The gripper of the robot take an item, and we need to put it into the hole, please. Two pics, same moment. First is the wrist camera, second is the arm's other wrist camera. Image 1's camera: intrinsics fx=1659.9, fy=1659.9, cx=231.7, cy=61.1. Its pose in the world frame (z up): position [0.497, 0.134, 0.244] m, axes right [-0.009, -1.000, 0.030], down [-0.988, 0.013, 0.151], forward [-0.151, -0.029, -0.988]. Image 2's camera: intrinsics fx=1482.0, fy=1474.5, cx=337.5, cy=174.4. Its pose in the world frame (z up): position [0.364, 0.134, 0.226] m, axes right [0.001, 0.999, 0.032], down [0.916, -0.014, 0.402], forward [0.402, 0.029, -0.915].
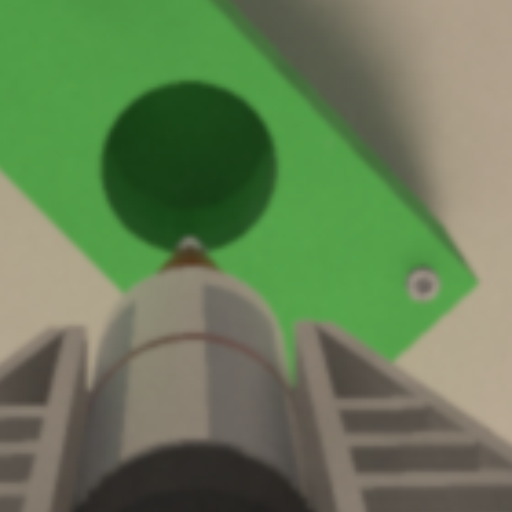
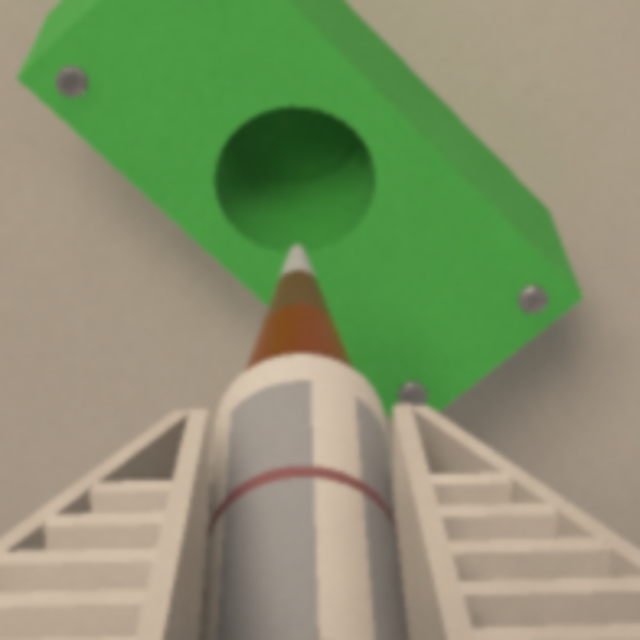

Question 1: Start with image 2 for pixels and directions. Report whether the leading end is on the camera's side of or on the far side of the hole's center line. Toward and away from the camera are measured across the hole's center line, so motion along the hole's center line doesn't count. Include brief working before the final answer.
Image 2: leading end at x=297, y=251, hole at x=295, y=181
Image 1: leading end at x=189, y=244, hole at x=189, y=168
Let g be the gap along the axis, d the offset away from image 2's camera, and s the offset to the right in image 2
s ≈ 0.1 mm
In image 2 it looks 8.9 mm out along the axis: 0.41 g + 0.91 d = 8.9
In image 1 it looks 8.7 mm out along the axis: 0.21 g - 0.98 d - 0.01 s = 8.7
Solving: g = 28.1 mm, d = -2.9 mm
Answer: Camera's side
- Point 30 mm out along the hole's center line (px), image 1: x=190, y=225
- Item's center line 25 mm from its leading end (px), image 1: x=190, y=310
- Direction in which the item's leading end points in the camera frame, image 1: [-0.03, -0.15, 0.99]
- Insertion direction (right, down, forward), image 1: [-0.03, -0.15, 0.99]
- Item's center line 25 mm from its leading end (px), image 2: x=299, y=352
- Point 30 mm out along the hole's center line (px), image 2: x=296, y=277
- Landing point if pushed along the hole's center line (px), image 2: x=295, y=163
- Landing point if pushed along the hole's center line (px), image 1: x=188, y=189
